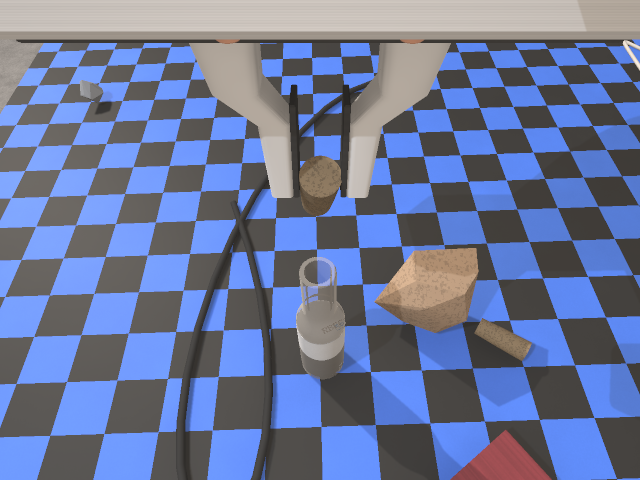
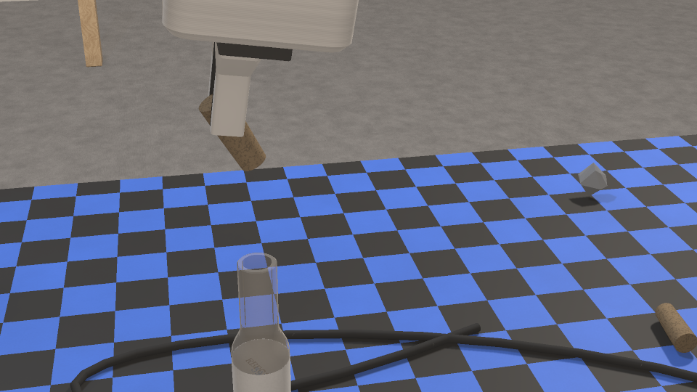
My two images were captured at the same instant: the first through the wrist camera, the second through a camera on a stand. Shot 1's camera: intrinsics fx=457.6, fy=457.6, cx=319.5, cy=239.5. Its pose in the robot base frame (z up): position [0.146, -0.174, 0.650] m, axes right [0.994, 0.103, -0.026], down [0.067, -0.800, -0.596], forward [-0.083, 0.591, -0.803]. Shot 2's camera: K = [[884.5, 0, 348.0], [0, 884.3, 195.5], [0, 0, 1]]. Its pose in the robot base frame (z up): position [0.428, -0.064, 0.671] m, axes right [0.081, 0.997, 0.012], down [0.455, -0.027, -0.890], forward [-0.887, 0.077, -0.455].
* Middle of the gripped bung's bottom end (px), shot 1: [316, 201]
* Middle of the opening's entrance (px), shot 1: [317, 271]
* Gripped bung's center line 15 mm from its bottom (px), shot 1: [318, 189]
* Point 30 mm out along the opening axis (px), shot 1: [315, 226]
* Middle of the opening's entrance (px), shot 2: [256, 262]
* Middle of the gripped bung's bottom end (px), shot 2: [253, 161]
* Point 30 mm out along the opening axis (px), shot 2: [254, 193]
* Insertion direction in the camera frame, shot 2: [-0.01, 0.89, 0.46]
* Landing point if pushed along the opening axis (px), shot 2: [257, 263]
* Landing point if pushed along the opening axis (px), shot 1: [320, 271]

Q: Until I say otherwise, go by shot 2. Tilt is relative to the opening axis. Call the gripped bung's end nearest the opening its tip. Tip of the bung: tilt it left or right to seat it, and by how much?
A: Left by 27°

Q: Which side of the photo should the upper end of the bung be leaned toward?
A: The right.

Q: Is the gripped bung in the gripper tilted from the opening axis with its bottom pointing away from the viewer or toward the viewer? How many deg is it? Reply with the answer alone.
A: 6 degrees away

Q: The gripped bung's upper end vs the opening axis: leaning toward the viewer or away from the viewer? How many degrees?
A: 6 degrees toward

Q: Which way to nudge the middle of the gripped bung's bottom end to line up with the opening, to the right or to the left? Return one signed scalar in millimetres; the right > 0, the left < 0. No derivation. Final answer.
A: 0

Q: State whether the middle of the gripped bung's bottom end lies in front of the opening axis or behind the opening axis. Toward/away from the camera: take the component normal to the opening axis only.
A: In front

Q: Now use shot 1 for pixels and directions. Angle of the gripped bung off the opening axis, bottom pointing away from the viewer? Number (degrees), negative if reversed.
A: 28

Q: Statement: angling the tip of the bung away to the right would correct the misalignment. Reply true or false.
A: true
